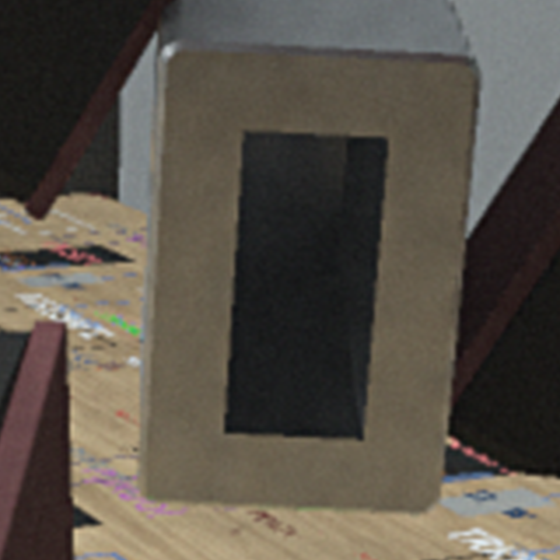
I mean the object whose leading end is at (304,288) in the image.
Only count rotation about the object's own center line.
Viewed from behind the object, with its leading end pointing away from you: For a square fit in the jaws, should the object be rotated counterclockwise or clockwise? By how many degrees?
counterclockwise, 27.2°
